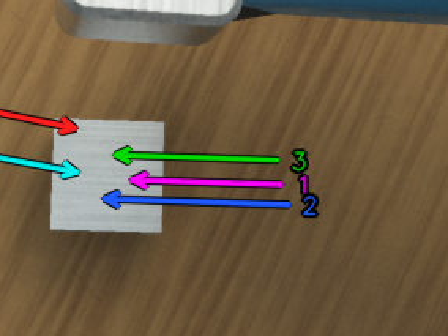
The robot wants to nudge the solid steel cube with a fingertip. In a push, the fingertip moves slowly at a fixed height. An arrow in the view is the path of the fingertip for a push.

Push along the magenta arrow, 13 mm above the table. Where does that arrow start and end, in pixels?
From (280, 184) to (132, 179)

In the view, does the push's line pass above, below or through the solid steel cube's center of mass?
Through it

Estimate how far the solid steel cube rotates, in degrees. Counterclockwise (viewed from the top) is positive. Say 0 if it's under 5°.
0
